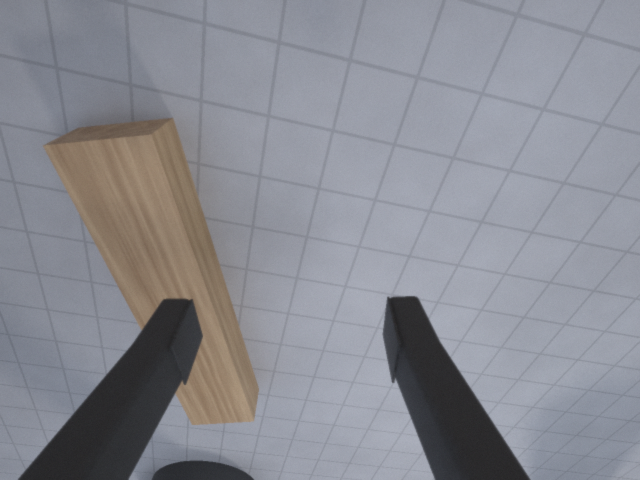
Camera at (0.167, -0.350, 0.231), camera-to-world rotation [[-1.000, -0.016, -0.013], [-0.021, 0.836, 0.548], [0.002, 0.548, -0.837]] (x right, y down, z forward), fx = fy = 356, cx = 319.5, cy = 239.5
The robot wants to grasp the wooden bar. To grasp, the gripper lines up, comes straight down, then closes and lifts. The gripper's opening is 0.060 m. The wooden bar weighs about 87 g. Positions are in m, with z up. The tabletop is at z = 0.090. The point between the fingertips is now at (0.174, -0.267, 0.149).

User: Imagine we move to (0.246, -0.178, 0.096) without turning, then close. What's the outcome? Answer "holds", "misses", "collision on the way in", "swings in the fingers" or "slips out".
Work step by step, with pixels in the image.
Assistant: Open fingertips: (125, 359) and (228, 358)
Their height above the table: 0.006 m
Way in: a finger hits the wooden bar at (225, 390).
Answer: collision on the way in

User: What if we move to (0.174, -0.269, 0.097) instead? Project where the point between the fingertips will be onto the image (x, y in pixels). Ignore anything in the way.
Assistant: (298, 227)

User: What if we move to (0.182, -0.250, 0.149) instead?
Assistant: (271, 350)

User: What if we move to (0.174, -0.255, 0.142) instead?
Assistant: (293, 325)

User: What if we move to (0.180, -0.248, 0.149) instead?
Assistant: (276, 354)

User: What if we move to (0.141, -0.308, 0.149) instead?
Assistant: (414, 205)

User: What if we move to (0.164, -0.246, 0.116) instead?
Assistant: (322, 296)

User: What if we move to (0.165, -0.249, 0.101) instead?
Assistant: (320, 268)
